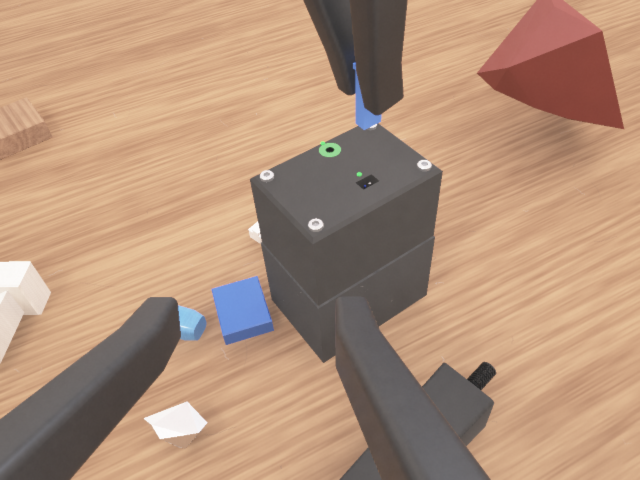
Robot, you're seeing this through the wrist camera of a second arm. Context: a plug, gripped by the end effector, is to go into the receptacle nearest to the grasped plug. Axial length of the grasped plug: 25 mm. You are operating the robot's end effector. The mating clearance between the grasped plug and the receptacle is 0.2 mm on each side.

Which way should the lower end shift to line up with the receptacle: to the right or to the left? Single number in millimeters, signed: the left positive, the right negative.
0

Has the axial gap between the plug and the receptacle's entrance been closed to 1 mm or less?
No
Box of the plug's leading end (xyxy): [355, 116, 381, 130]
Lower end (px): (368, 123)
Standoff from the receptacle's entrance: 29 mm
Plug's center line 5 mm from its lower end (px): (368, 112)
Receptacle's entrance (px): (367, 181)
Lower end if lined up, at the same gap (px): (368, 123)

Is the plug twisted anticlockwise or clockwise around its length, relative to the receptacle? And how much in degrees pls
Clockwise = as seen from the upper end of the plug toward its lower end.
0°
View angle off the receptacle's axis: 48°
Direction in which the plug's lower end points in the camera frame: [0.05, 0.67, 0.74]
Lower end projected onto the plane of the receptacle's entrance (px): (367, 181)
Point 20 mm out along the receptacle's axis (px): (367, 142)
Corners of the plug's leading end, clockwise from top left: (355, 124), (372, 116), (381, 122), (364, 130)

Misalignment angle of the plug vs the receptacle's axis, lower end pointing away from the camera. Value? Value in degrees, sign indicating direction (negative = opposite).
0

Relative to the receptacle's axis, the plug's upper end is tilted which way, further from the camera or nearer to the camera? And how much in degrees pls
0°
